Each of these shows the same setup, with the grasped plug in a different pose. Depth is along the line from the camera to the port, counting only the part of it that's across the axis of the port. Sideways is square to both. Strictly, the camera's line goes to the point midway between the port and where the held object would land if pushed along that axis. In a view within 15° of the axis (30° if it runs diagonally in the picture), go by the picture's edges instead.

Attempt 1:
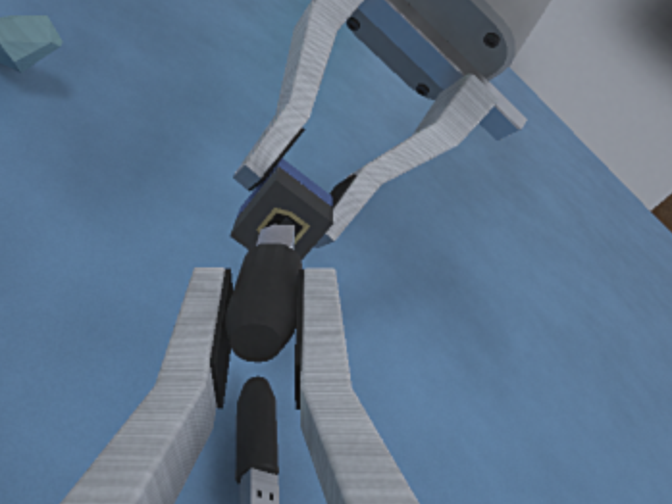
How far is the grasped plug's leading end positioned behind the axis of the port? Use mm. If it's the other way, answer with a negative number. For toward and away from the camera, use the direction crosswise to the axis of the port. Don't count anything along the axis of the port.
-4
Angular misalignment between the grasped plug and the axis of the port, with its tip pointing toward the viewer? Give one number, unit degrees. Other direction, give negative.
2
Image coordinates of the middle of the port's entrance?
(281, 230)
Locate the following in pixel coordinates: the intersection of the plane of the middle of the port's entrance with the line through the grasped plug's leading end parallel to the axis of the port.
(282, 213)
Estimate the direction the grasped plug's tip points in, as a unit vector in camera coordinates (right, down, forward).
[0.02, -0.34, 0.94]

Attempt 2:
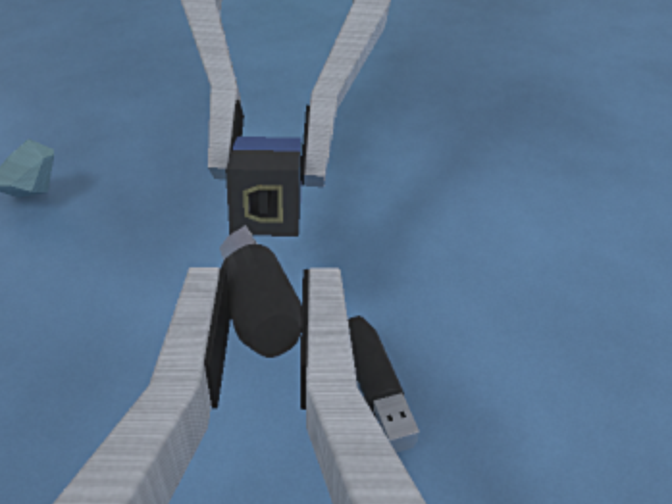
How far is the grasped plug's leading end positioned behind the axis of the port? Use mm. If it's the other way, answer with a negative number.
-1
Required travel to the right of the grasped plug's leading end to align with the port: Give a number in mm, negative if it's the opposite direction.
3
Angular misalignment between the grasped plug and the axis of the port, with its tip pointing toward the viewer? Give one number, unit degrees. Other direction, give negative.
-13
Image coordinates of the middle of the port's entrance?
(263, 203)
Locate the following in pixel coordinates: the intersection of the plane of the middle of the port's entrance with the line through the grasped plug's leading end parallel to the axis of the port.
(251, 197)
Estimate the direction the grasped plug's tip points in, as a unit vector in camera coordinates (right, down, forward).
[-0.26, -0.28, 0.92]

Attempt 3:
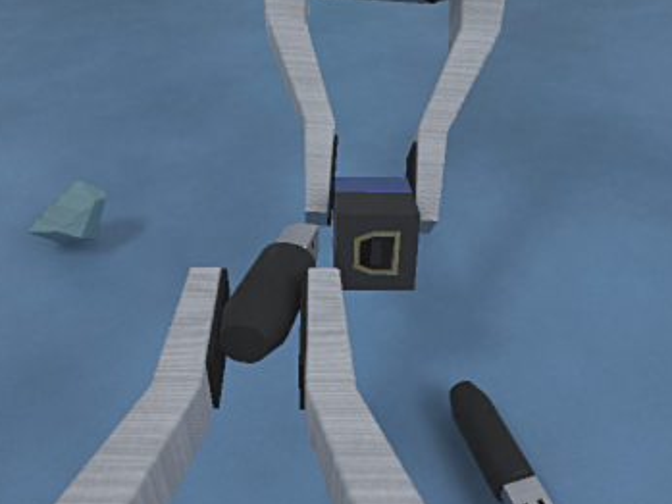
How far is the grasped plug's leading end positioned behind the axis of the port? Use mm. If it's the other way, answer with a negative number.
-5
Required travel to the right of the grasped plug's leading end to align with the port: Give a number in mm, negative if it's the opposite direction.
16
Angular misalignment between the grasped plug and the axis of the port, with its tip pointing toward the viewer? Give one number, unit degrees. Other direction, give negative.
-3
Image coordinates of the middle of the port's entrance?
(376, 253)
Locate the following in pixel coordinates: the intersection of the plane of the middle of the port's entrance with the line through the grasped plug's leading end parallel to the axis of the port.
(302, 238)
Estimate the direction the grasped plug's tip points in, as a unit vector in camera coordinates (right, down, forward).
[0.19, -0.35, 0.92]

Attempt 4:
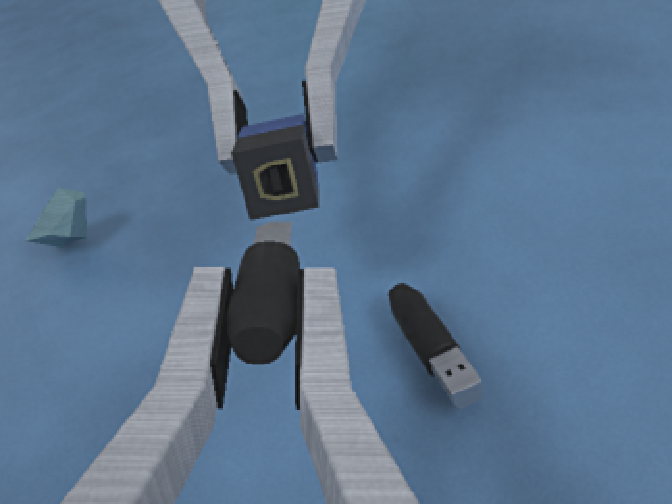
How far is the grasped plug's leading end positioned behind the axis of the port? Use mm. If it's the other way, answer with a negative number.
3
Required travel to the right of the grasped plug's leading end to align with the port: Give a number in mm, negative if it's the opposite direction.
-2
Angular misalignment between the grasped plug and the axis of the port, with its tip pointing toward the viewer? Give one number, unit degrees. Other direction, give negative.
-2
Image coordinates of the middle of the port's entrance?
(275, 180)
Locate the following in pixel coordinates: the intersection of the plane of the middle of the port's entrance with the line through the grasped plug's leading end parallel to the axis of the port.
(280, 193)
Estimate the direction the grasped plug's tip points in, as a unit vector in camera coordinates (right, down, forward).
[-0.01, -0.37, 0.93]

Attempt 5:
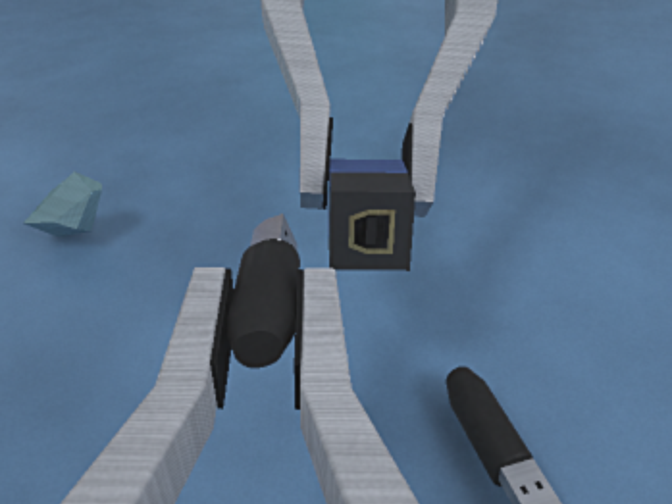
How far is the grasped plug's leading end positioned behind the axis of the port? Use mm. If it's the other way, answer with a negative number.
-1
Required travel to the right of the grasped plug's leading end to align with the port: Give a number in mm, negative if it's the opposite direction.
21
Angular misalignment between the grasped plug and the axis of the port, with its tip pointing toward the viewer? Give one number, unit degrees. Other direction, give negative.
2
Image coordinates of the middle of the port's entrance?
(371, 232)
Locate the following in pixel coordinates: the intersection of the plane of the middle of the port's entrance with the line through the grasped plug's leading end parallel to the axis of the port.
(275, 231)
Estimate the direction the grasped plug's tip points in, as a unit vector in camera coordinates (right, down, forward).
[-0.01, -0.41, 0.91]

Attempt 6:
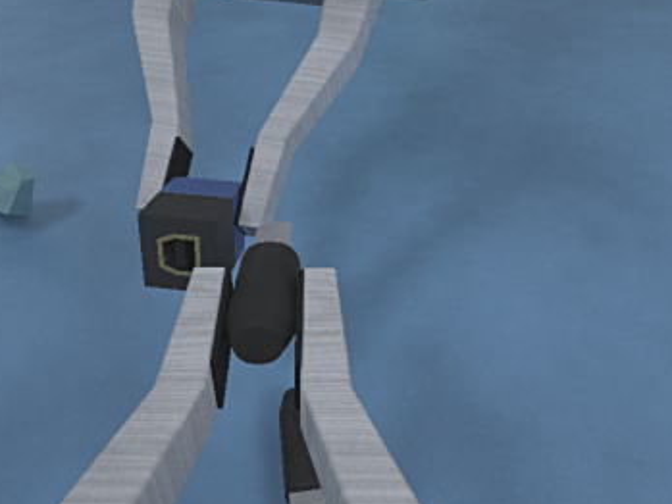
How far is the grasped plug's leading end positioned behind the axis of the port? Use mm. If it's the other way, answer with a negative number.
-17
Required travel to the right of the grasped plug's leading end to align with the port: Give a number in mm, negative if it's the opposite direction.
-16
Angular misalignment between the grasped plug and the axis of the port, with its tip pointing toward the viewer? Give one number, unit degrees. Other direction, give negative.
-7
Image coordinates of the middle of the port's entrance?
(179, 255)
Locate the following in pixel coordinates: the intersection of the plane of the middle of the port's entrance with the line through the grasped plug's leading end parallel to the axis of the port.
(275, 236)
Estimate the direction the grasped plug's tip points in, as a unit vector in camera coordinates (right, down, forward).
[-0.01, -0.37, 0.93]

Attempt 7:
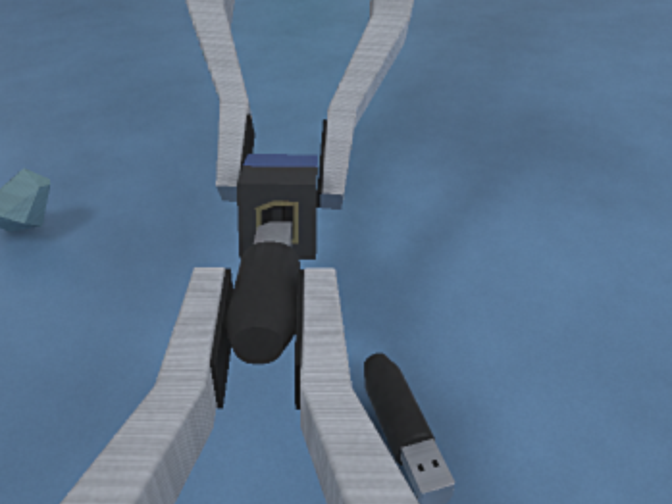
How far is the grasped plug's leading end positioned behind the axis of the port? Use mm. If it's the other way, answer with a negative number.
0
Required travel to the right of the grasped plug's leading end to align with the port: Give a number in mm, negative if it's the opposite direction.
0
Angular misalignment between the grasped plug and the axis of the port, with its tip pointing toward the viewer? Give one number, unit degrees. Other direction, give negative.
0
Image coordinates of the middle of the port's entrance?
(277, 222)
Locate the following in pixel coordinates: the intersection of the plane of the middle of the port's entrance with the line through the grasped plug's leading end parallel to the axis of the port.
(277, 222)
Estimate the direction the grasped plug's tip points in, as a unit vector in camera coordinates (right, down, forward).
[-0.01, -0.37, 0.93]

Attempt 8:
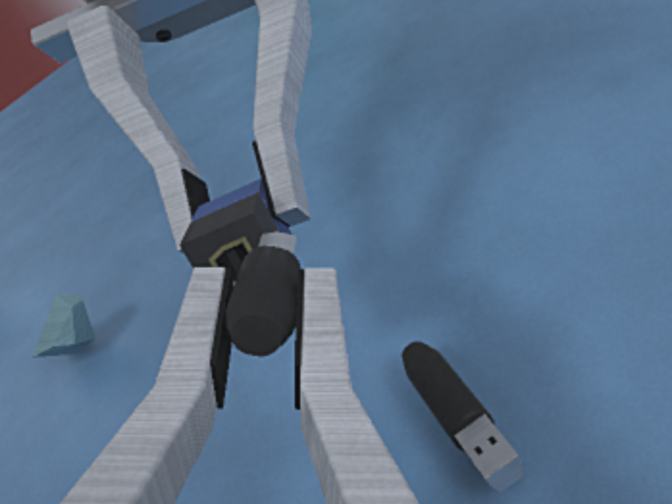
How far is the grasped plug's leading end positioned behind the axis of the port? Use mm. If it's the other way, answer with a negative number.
-6
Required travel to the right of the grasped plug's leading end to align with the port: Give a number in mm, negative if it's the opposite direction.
-8
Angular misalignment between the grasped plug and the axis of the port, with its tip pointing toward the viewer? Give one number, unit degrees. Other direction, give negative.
-6
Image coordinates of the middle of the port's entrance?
(236, 264)
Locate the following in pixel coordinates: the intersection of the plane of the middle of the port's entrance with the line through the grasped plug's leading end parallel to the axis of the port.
(276, 248)
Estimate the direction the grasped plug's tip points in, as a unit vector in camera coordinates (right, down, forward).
[0.00, -0.27, 0.96]
